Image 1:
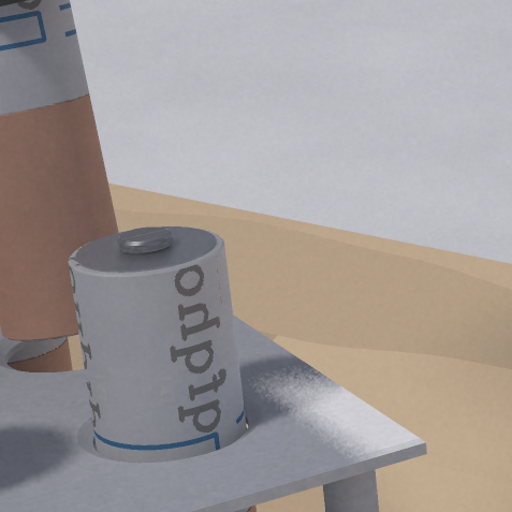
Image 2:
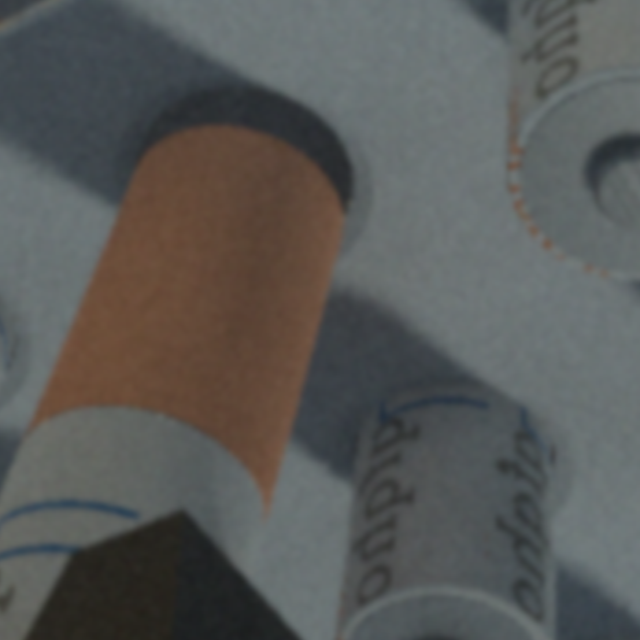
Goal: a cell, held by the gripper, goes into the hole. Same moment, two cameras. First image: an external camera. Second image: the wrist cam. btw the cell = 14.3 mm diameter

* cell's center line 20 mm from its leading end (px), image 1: [29, 141]
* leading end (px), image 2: [238, 206]
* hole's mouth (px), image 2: [243, 184]
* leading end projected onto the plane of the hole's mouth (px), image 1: [72, 342]
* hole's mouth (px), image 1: [73, 342]
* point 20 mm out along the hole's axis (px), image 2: [196, 392]
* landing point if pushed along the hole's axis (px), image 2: [242, 186]
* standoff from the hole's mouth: 2.2 mm
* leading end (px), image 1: [69, 323]
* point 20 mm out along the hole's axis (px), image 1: [46, 163]
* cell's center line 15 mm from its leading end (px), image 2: [180, 376]
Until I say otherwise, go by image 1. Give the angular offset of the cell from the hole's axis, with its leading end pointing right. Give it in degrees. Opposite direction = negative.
4
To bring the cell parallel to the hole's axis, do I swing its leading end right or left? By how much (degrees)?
4 degrees left
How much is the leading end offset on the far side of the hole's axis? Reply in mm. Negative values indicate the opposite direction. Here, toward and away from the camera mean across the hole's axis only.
0.1
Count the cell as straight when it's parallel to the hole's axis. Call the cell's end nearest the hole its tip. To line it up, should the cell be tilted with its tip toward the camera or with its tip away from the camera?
Tilt it 7° with its tip away from the camera.
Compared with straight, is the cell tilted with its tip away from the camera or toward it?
It's tilted with its tip toward the camera.
